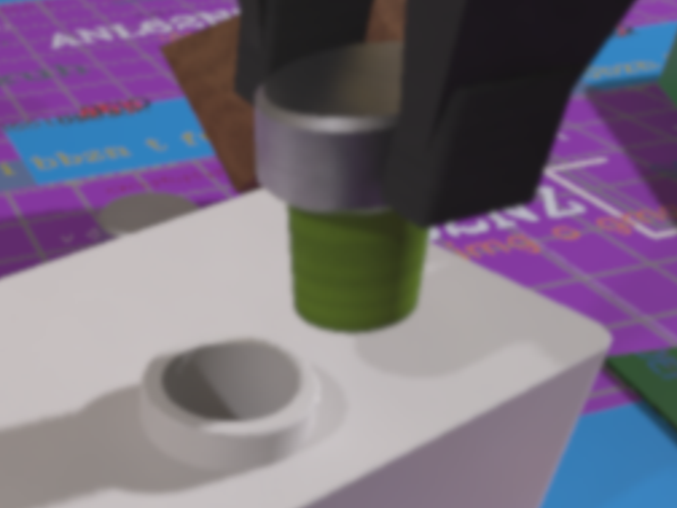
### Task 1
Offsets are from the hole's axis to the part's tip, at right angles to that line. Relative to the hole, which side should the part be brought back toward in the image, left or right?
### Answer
Left
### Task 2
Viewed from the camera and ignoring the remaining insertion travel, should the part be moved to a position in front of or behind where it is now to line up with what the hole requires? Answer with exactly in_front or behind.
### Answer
in_front
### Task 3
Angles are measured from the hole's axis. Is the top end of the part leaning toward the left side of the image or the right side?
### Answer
Left side
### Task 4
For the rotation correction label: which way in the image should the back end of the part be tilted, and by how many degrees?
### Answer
Right, 7°
